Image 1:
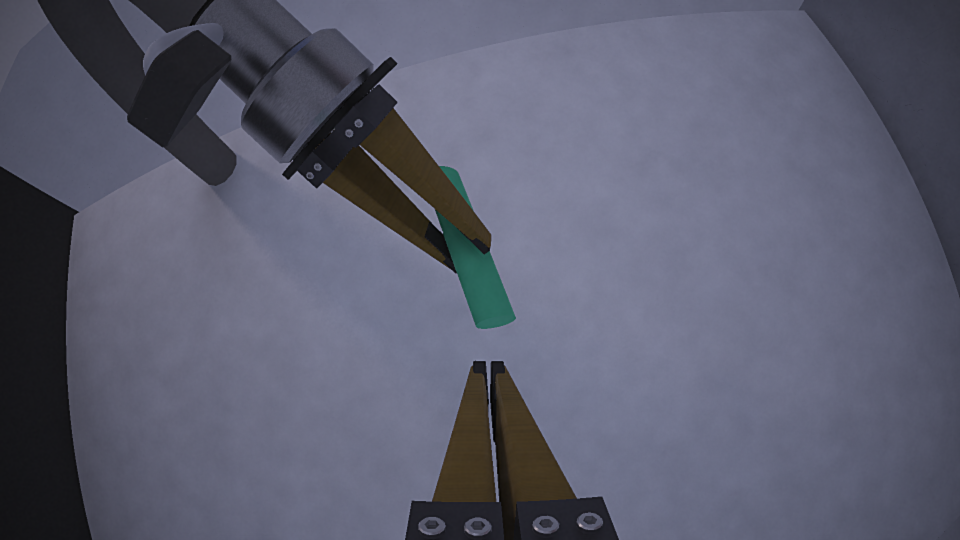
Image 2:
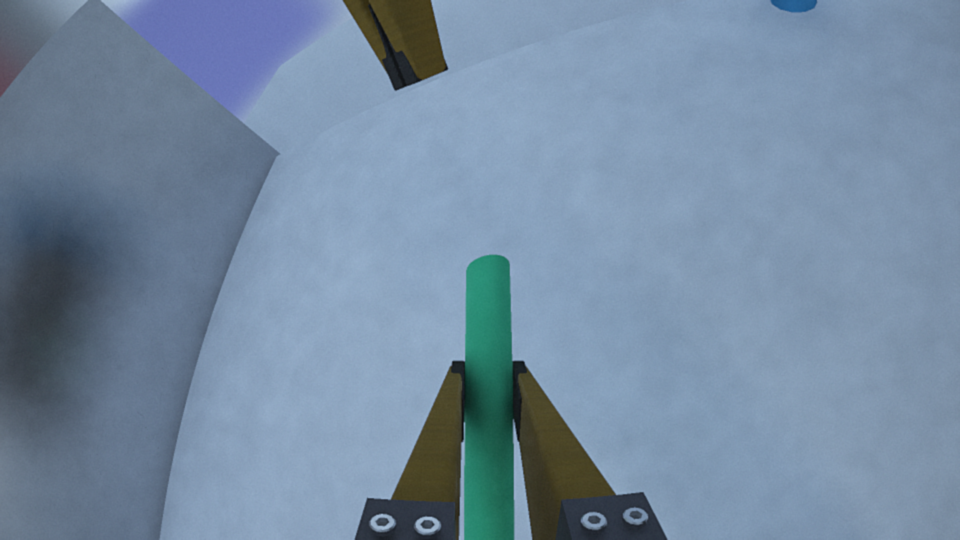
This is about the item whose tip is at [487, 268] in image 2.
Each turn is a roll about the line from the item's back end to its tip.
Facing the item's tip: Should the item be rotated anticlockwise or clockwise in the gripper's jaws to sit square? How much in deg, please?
Clockwise, 13.1°

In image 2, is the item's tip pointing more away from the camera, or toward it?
Away
